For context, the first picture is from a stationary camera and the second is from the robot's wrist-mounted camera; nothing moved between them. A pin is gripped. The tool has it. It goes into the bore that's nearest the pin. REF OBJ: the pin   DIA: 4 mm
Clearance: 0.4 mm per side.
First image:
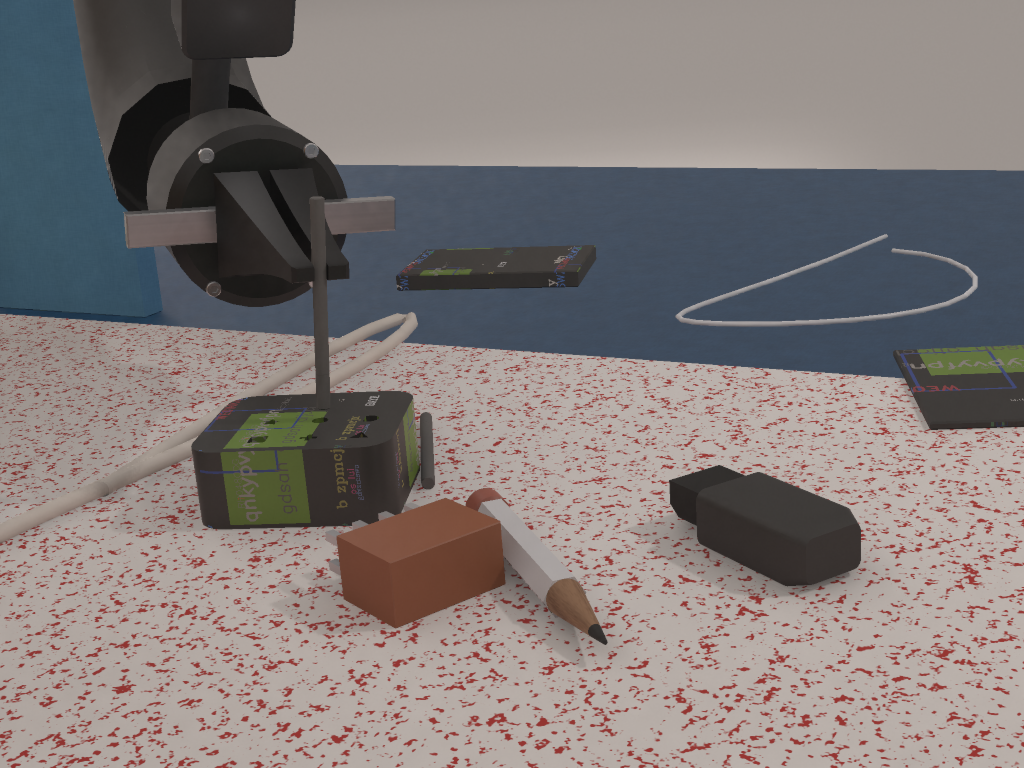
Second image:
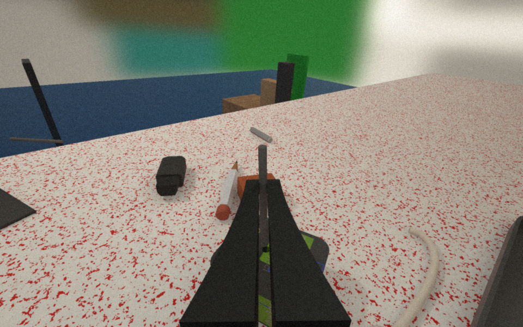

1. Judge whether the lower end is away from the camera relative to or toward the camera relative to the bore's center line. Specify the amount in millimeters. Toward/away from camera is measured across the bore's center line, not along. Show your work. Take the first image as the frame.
The first image: lower end at (323, 407), bore at (320, 420)
The second image: lower end at (263, 244), bore at (265, 249)
Let g be the gap along the axis, d the offset away from the first image's camera, and s the offset to the right in the first image
s ≈ 1.4 mm
In the first image it looks 3.5 mm out along the axis: 0.95 g + 0.31 d = 3.5
In the second image it looks 2.3 mm out along the axis: 0.65 g - 0.76 d + 0.08 s = 2.3
Solving: g = 3.6 mm, d = 0.2 mm
Final answer: away, 0.2 mm

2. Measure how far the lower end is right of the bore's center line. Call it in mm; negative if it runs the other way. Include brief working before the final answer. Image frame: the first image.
Lower end at (323, 407), bore at (320, 420)
Gap along the axis ≈ 3.6 mm
Pushed straight in, it lands at (324, 419)
Its miss has a component of 4.8 px right
Scale that way ≈ 3.48 px/mm
Offset = 4.8 / 3.48 = 1.4 mm
Final answer: +1.4

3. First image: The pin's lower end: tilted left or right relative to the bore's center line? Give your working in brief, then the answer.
Lower end at (323, 407)
50 mm back along its center line: (318, 237)
If it were straight, that would be at (304, 238)
The difference has a component of 14.1 px right
At about 3.61 px/mm, that's 14.1 / 3.61 = 3.9 mm
Its back end leans asin(3.9 / 50) = 4° that way, so its lower end points left
Final answer: left
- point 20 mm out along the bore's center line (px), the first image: (312, 354)
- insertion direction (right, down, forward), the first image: [0.07, 0.95, 0.30]
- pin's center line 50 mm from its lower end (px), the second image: (262, 168)
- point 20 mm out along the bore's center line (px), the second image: (268, 223)
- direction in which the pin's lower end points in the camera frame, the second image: [0.02, 0.89, 0.46]
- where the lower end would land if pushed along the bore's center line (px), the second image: (263, 249)
